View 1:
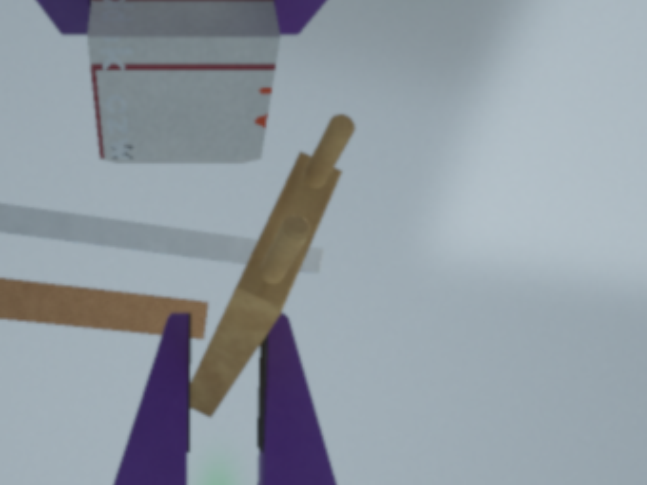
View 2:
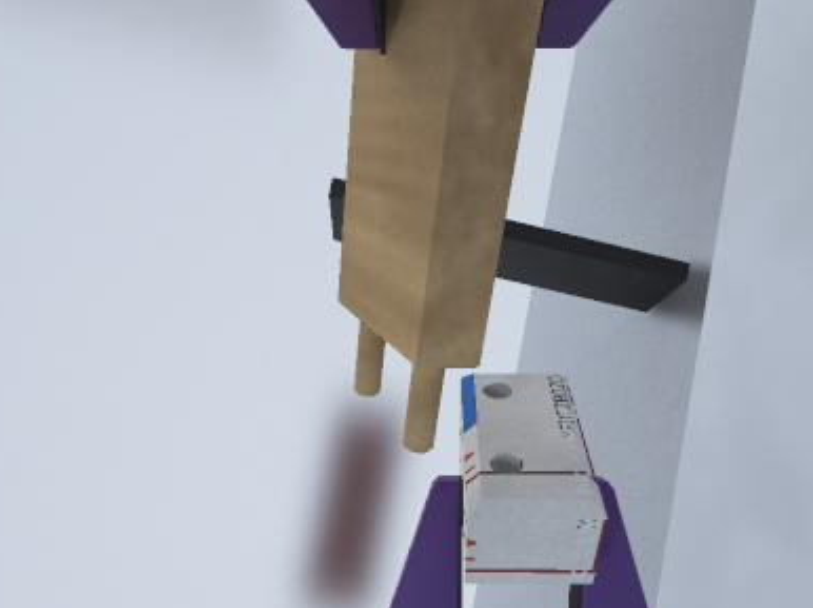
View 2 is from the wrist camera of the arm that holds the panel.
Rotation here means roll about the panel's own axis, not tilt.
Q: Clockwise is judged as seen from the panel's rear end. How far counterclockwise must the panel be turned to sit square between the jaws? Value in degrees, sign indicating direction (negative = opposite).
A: -24
